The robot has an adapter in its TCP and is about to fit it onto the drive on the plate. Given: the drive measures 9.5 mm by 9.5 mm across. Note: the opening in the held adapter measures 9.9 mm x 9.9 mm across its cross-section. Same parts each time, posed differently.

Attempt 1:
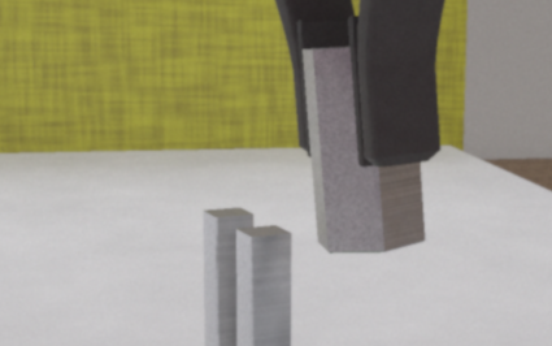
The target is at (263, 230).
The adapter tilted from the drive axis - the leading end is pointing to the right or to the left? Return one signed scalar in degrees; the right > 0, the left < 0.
5

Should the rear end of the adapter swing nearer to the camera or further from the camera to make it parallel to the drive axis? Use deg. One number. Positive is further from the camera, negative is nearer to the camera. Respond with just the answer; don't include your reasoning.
-2

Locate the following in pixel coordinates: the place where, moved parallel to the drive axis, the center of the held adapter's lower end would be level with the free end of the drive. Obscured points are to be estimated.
(371, 252)

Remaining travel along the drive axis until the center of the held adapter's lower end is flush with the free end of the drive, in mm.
2.1 mm

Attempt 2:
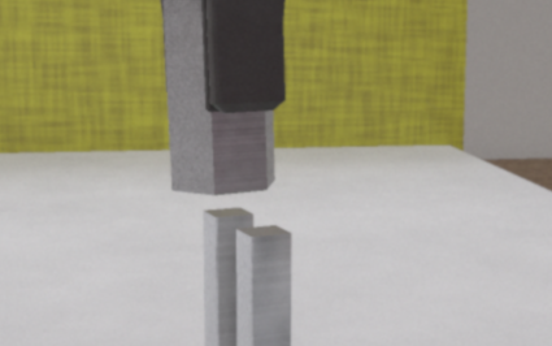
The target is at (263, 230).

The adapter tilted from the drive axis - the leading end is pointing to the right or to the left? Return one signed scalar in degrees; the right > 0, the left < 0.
2

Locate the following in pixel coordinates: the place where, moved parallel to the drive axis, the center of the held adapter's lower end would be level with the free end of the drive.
(225, 233)

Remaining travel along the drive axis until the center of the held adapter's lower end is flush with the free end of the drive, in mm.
10.5 mm

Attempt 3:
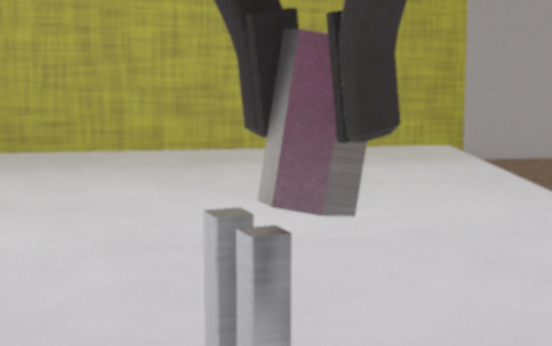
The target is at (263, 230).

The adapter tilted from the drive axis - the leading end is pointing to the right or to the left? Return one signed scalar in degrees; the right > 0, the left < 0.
-9

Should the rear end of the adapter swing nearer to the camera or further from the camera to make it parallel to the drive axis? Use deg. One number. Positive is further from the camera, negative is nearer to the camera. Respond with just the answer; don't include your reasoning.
-5

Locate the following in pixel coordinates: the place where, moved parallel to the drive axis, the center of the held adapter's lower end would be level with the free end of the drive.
(306, 221)

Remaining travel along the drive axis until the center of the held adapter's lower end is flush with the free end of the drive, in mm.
3.0 mm

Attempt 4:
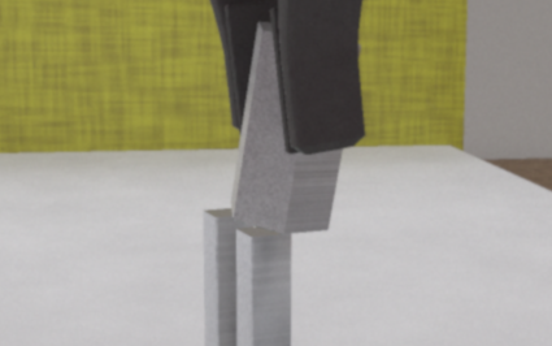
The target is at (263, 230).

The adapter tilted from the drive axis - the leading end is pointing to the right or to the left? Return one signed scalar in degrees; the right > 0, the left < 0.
-9

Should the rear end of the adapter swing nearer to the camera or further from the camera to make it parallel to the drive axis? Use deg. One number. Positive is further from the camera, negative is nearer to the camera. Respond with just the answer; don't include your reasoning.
6

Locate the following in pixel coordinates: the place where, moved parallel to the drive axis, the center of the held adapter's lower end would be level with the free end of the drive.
(278, 238)

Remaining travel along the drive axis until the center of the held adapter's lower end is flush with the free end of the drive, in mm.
4.6 mm

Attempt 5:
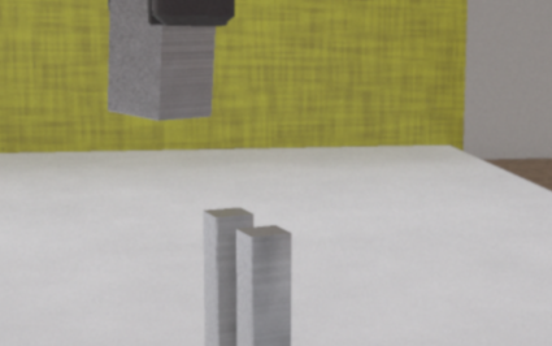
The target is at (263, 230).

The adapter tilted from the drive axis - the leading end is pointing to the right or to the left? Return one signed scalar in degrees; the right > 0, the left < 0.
-3

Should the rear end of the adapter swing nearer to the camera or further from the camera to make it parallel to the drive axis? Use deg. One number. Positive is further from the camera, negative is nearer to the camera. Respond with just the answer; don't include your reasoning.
8

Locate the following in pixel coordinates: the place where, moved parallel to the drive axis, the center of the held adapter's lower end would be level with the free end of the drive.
(163, 240)

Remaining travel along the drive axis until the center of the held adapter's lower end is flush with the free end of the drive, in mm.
28.0 mm

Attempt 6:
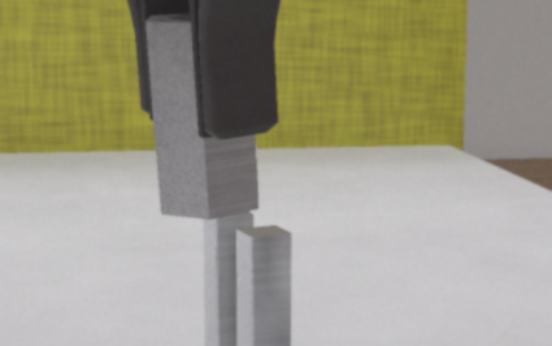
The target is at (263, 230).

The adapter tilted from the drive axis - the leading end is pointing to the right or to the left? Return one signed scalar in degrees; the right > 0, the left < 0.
3

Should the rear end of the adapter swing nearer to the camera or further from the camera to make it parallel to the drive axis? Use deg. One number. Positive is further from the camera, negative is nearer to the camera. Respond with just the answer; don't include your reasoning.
4

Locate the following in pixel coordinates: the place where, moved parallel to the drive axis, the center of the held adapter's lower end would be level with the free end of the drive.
(211, 235)

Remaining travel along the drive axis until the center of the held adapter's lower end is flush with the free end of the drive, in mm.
6.7 mm

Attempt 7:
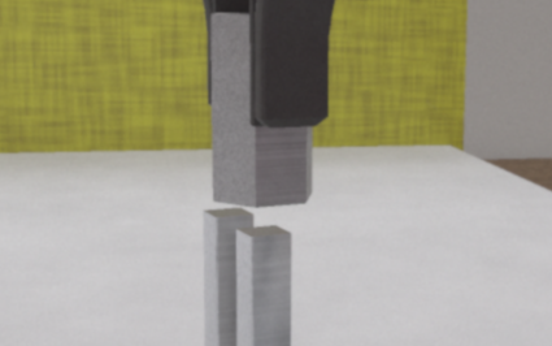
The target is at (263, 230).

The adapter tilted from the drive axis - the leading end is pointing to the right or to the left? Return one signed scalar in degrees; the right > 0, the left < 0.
0

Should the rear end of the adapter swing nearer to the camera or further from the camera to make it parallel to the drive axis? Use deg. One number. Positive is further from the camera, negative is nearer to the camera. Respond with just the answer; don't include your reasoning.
0

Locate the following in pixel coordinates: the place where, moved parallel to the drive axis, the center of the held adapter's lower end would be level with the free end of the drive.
(263, 230)

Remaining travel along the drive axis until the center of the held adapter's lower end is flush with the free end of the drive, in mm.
7.3 mm

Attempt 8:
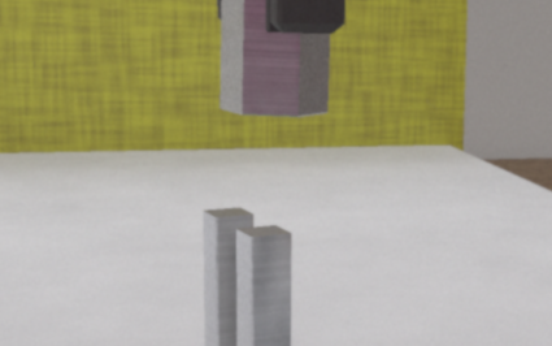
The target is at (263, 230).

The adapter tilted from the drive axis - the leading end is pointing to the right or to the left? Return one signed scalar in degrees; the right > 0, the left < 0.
-1

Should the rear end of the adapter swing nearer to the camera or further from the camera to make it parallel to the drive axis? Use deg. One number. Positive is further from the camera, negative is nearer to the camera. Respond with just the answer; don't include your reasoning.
0

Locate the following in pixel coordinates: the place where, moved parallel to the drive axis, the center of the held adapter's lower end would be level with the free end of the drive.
(274, 231)

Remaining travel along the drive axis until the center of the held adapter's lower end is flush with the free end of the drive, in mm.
26.5 mm
